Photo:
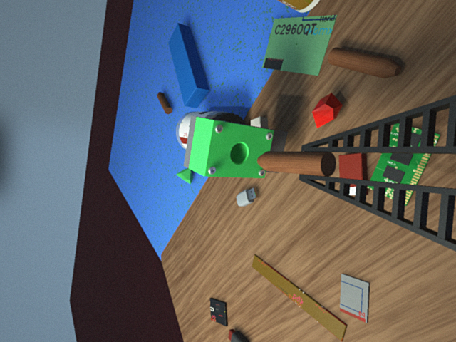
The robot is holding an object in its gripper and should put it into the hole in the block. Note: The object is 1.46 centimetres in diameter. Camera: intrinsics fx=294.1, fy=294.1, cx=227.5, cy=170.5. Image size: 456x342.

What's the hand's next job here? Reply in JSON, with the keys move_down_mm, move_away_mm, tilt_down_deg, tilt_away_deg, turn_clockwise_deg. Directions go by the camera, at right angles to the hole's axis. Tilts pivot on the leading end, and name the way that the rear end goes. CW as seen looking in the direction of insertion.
{"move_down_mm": -0.1, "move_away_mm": 1.2, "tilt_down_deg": 10, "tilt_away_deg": 3, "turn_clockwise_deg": 0}

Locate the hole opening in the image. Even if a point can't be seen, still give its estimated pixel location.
(239, 153)

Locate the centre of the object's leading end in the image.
(260, 160)

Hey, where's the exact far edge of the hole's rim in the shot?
(247, 156)

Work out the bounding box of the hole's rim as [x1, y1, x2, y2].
[231, 143, 247, 163]

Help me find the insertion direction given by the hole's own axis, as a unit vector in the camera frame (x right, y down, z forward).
[-0.56, -0.24, 0.79]

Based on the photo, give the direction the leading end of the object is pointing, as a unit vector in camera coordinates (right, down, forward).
[-0.56, -0.06, 0.82]

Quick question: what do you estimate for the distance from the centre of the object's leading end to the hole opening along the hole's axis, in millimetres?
28.5 mm

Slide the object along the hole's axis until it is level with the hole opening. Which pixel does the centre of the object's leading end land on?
(238, 153)

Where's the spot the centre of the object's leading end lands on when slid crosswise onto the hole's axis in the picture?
(261, 160)

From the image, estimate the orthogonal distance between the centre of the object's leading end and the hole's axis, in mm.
1.2 mm
